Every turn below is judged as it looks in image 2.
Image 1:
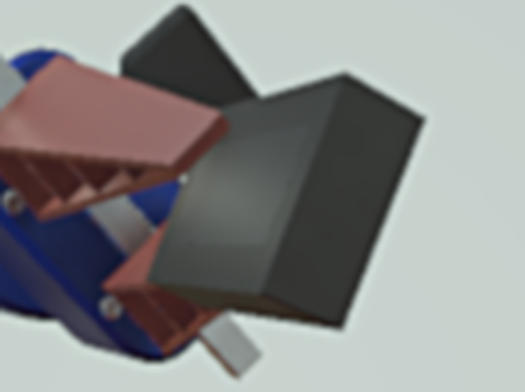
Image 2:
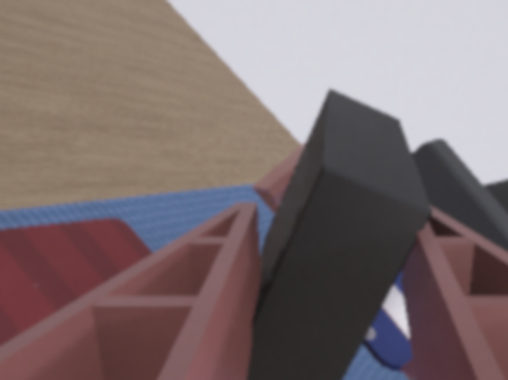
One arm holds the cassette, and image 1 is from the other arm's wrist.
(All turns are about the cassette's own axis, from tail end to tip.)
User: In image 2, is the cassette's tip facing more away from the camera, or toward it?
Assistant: Away

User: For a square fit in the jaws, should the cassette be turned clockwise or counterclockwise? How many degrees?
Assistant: 23.7° counterclockwise
